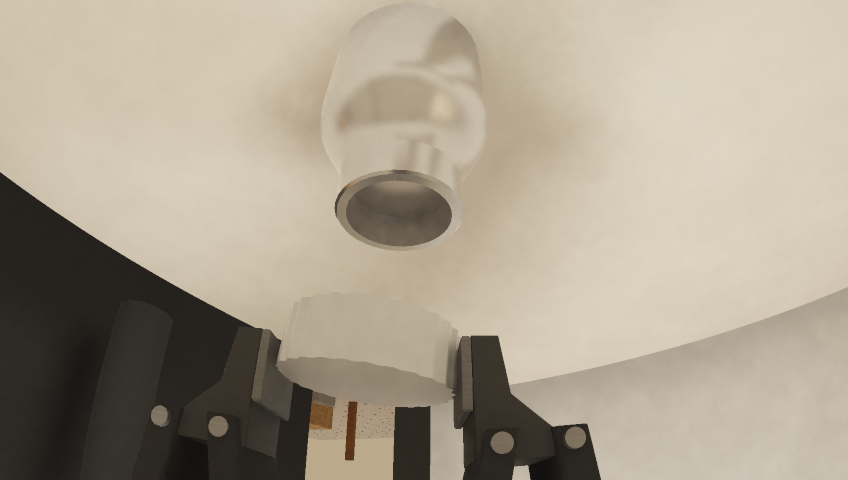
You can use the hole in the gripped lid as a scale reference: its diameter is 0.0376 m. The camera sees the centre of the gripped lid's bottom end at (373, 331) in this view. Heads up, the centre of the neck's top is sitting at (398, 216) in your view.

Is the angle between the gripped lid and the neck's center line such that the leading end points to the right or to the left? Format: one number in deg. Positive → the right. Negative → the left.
+5
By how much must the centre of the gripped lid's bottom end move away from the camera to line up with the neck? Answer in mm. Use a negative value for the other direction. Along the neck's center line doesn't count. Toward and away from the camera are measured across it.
-6.5
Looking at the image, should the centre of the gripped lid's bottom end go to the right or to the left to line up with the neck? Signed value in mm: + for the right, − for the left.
+4.6
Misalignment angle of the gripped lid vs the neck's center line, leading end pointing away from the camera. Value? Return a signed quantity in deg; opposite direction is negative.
-2
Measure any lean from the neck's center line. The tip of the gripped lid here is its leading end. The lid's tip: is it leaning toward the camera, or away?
toward
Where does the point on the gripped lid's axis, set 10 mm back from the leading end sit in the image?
(367, 369)
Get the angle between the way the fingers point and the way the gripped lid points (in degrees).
5°
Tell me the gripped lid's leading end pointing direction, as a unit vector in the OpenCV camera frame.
[0.10, -0.83, 0.55]
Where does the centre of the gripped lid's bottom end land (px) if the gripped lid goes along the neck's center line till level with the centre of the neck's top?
(381, 229)
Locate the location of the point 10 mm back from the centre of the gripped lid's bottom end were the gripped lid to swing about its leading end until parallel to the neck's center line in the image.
(370, 369)
